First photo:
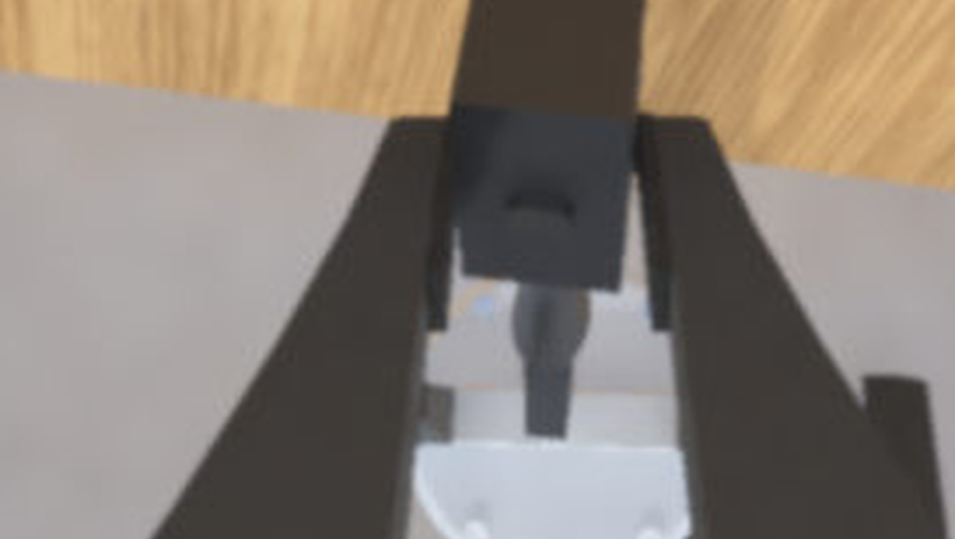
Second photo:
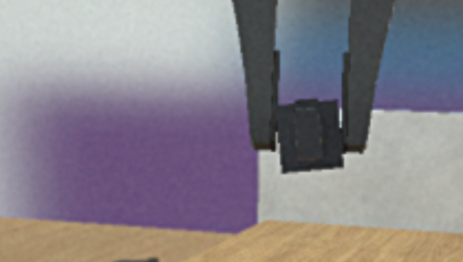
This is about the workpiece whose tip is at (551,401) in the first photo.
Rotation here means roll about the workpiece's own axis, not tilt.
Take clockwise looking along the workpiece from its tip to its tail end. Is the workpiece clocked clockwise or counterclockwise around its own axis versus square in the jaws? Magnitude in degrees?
counterclockwise, 7 deg
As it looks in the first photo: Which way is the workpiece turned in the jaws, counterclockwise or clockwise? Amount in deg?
clockwise, 7 deg
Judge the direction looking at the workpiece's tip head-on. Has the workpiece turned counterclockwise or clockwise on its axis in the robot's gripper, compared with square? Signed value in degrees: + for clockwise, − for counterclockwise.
-7
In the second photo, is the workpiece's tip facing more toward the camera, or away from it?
toward
